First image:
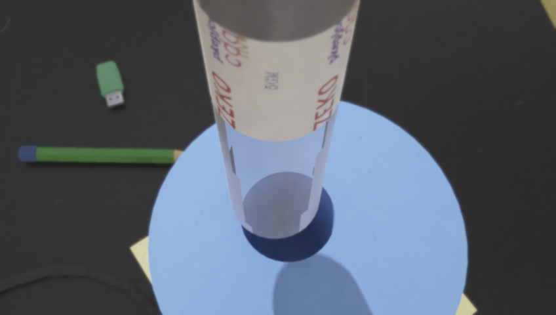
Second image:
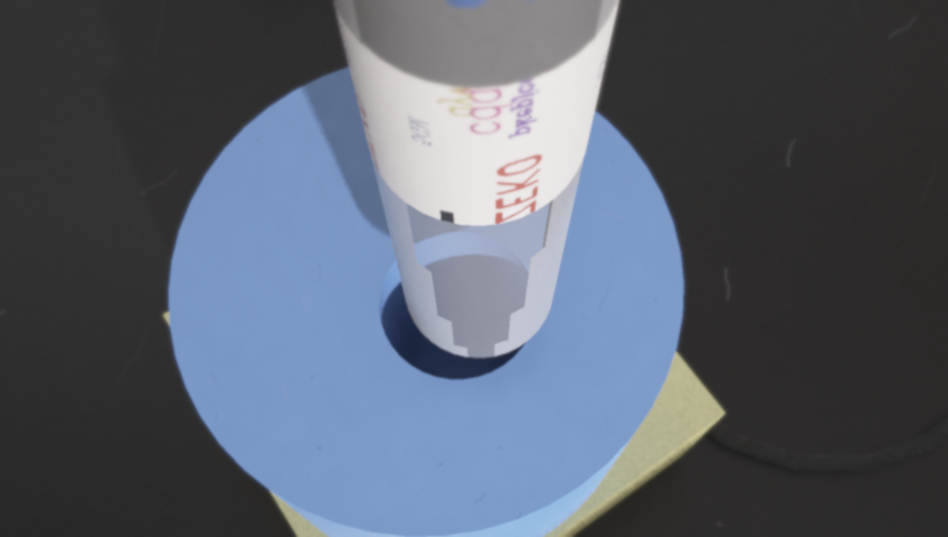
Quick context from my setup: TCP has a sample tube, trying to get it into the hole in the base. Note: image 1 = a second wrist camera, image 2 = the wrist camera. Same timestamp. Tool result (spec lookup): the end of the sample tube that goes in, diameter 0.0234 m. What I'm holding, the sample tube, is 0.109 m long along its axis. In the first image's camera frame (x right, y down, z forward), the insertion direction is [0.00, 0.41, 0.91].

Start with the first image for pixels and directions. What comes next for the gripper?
Shift the sample tube 3.6 mm right and 1.2 mm toward the camera. Then guide it straight in.
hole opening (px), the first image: [287, 215]
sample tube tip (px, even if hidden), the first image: [274, 197]
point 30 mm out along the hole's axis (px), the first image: [290, 174]
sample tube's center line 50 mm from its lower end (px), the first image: [275, 94]
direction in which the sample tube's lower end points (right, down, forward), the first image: [-0.01, 0.44, 0.90]
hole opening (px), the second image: [457, 303]
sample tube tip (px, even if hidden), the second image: [479, 287]
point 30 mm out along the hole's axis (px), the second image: [453, 231]
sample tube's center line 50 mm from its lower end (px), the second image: [477, 139]
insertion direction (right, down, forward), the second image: [0.00, 0.37, 0.93]
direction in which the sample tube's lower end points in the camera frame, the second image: [0.01, 0.34, 0.94]
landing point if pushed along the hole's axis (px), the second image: [479, 310]
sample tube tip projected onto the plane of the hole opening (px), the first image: [275, 210]

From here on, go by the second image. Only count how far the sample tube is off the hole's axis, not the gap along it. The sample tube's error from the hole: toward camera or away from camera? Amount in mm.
Toward camera, 1.4 mm.

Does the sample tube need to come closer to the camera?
No.
